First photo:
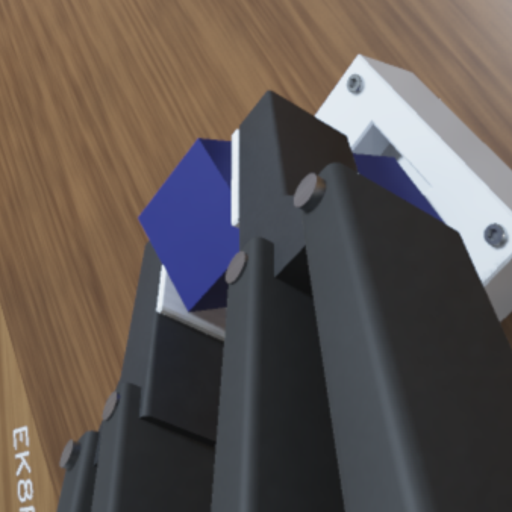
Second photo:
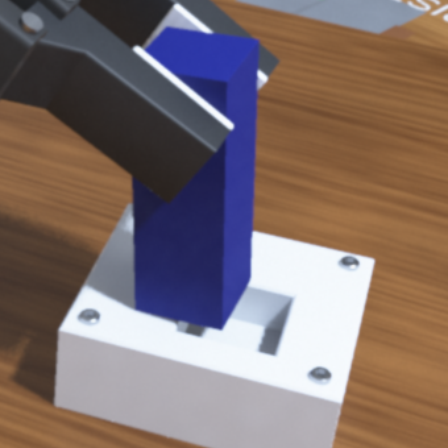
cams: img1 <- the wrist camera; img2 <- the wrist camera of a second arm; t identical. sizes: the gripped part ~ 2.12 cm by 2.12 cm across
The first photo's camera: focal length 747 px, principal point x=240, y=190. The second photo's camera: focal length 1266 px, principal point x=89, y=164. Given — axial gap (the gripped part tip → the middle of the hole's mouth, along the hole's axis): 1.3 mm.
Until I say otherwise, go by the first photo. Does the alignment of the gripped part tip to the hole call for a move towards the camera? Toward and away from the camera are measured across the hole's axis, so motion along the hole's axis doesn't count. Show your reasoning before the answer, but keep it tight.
The first photo: tip at x=390, y=221, hole at x=370, y=190
The second photo: tip at x=193, y=295, hole at x=235, y=311
Let g be the gap along the axis, d the offset away from the first photo's camera, and s the offset downward in the first photo
s ≈ 6.7 mm
In the first photo it looks -5.6 mm out along the axis: 0.61 g + 0.79 d - 0.02 s = -5.6
In the second photo it looks -10.2 mm across the axis (right is positive): 0.87 d - 0.5 s = -10.2
Solving: g = 1.2 mm, d = -7.9 mm
So: no
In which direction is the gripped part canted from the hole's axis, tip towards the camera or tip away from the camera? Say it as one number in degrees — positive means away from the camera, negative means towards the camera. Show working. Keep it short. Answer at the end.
If it were straight, the gripped part would be seen about 36° from end-on
It's seen about 32° from end-on
Its tail end leans 36 - 32 = 4° towards the camera, so its tip points away from the camera
So: 4
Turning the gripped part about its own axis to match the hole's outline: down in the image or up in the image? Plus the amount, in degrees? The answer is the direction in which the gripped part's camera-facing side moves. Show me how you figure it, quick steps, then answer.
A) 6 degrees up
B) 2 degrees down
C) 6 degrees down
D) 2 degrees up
Across its tip, its midline runs from x=365, y=187 to x=416, y=257
Matched to the hole, that would run from x=362, y=190 to x=420, y=254
So it's rolled about 6° down in the image
So: A
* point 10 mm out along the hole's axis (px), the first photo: x=344, y=186
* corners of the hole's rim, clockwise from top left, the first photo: x=371, y=123, x=429, y=187, x=369, y=258, x=318, y=193
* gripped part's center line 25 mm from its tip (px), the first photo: x=325, y=222
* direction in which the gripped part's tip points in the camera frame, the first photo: [0.68, 0.02, 0.73]
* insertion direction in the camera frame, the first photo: [0.73, 0.09, 0.68]
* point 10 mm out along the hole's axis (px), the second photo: x=240, y=277
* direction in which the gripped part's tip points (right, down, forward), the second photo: [0.04, 0.86, 0.50]
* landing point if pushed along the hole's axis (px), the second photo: x=193, y=299
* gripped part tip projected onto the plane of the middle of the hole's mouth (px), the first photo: x=393, y=222
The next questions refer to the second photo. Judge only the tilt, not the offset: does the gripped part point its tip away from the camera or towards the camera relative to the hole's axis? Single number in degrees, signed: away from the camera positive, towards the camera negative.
-1
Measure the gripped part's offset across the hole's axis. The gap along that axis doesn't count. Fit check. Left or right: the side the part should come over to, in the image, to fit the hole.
Right
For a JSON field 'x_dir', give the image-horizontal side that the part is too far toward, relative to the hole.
left
